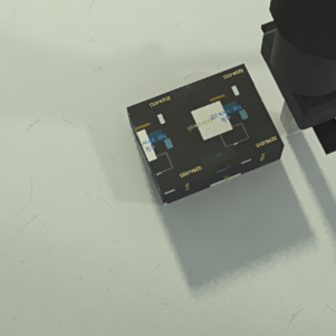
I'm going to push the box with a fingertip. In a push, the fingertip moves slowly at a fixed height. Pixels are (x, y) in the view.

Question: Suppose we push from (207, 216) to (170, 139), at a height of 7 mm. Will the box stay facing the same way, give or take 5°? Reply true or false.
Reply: false
